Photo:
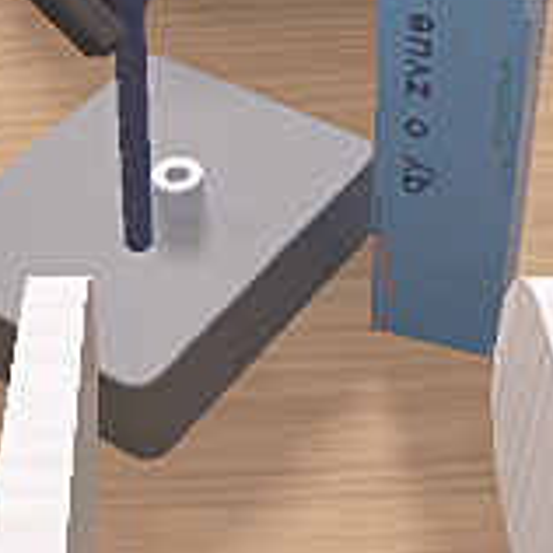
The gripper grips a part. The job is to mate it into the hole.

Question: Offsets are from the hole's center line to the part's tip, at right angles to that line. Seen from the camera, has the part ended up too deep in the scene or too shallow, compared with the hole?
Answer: Too shallow
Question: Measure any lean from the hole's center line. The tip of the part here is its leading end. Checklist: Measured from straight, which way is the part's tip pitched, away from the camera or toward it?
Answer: The tip is pitched 5° toward the camera.
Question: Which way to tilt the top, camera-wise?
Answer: Toward the camera.
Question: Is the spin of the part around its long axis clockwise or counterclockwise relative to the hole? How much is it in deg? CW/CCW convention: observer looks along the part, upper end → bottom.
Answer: Can't tell exactly from this view: somewhere between 25 deg clockwise and 24 deg counterclockwise. A closer look or another angle would help.
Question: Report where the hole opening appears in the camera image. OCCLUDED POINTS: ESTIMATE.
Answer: (177, 173)
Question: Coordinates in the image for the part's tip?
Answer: (139, 244)
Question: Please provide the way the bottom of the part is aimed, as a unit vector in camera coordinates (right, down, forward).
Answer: [0.01, 0.71, 0.70]
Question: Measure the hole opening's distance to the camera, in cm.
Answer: 27.7 cm
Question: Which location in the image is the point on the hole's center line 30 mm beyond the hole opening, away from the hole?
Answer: (164, 49)
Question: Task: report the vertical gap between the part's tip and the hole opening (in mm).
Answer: 10.5
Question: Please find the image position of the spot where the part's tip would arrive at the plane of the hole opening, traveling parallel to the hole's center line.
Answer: (144, 286)
